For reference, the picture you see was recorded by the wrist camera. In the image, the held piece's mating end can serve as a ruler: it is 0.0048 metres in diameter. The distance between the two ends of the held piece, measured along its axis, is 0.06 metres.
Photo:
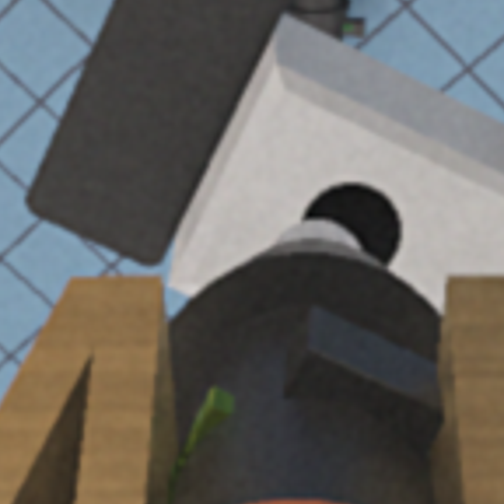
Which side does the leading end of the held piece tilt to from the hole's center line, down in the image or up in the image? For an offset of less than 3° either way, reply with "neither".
neither
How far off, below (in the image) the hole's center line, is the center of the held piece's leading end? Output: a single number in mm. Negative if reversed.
-1
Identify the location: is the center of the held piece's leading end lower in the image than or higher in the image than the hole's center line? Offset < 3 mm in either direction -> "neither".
neither
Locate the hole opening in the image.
[350, 232]
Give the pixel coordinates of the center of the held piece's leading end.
[315, 266]
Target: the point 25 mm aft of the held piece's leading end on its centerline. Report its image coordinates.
[307, 439]
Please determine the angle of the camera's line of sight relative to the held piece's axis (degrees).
15°
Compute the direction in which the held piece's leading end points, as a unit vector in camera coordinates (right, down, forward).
[0.02, -0.35, 0.94]
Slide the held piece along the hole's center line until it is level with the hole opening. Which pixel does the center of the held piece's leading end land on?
[309, 209]
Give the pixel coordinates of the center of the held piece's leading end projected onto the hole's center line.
[361, 292]
